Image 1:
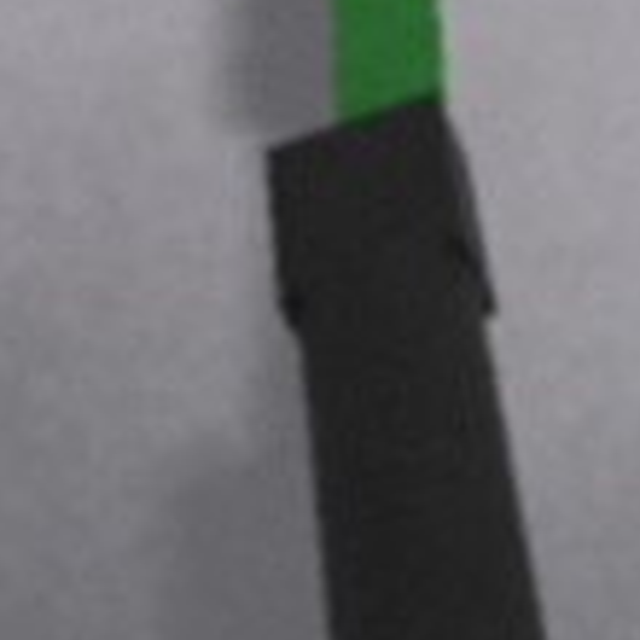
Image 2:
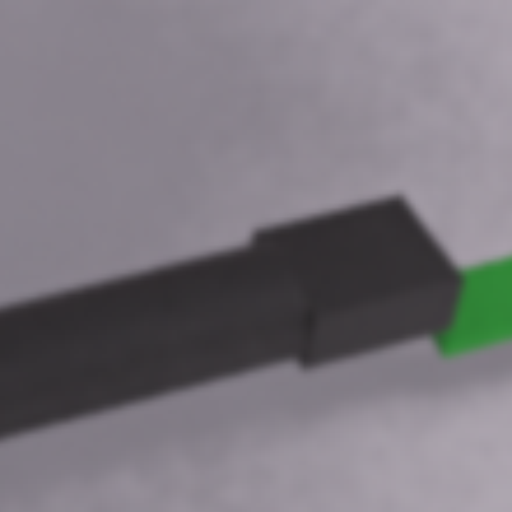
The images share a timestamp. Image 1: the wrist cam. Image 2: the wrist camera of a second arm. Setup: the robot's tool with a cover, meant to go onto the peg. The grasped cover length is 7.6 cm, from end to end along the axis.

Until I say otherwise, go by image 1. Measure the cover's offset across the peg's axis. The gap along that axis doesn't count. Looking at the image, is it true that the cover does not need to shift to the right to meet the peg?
No
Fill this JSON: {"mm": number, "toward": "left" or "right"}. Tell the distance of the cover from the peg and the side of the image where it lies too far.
{"mm": 1.8, "toward": "left"}
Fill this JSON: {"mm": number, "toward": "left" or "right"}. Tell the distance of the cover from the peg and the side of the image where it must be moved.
{"mm": 1.8, "toward": "right"}
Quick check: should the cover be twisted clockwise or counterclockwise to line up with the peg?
clockwise
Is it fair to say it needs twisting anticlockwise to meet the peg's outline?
No
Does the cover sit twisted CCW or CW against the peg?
It sits twisted 5° CCW.
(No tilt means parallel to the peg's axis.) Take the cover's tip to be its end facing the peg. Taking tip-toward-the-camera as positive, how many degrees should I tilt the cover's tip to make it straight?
9 degrees
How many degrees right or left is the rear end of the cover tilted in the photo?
3° right.
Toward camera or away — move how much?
8.8 mm away from the camera.
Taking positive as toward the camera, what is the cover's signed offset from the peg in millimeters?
+8.8 mm
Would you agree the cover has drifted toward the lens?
Yes
